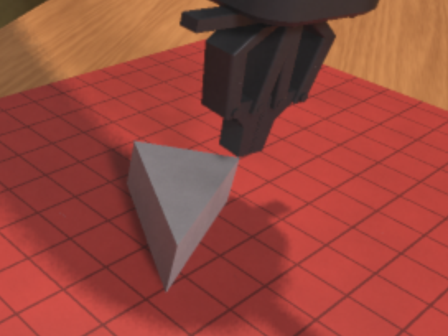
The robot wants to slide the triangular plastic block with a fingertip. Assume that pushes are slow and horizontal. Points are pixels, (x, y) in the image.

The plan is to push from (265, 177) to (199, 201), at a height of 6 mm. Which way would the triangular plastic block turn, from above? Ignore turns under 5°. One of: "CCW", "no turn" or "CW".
no turn
